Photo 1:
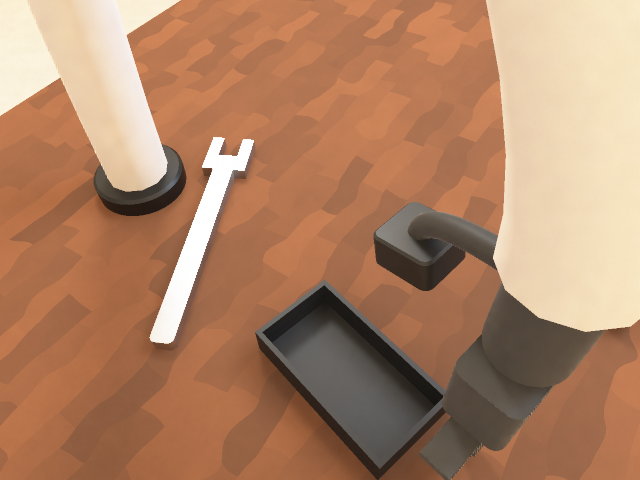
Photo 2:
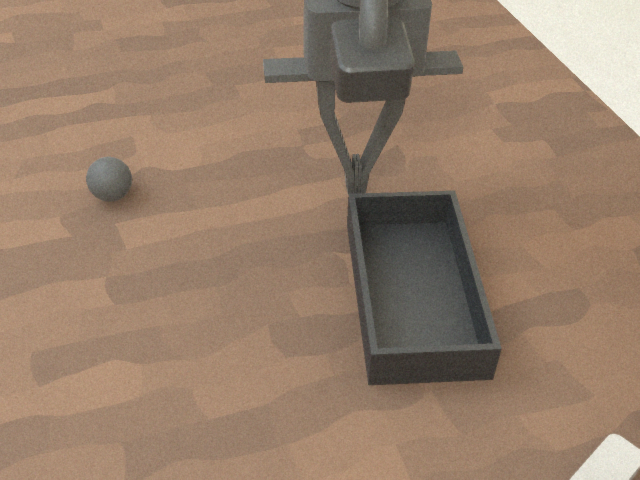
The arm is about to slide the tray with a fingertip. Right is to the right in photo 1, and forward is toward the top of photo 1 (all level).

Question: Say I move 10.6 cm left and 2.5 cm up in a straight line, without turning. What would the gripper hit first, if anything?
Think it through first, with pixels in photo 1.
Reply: Path of the gripper's tip: (471, 442) to (318, 432)
Height above the table: 1.0 cm to 3.5 cm
After 3.1 cm, a finger hits the tray at (429, 419).
Answer: The tray
